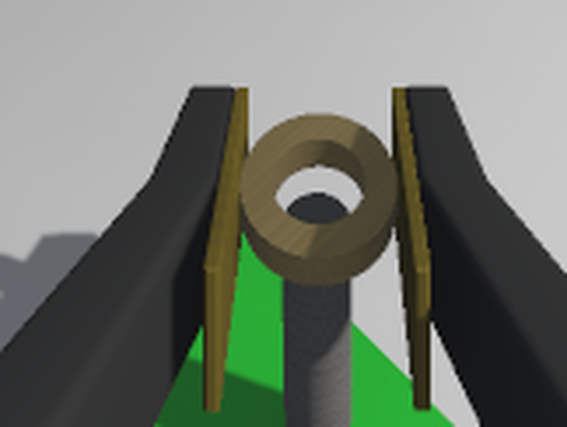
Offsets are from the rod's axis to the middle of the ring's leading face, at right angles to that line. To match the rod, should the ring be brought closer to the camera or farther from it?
Closer

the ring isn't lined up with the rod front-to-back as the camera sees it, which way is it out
back, away from the camera

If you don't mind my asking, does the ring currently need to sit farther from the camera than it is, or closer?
closer
